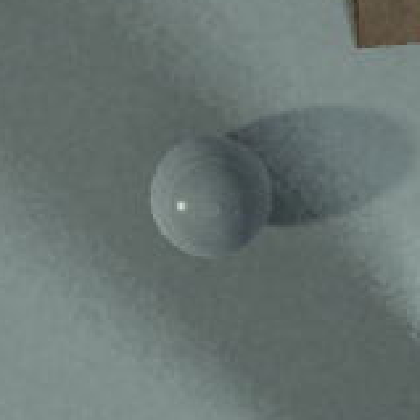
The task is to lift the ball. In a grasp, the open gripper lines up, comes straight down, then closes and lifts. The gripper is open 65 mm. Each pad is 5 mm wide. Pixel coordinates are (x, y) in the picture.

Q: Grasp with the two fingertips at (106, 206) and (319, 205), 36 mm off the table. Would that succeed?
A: No
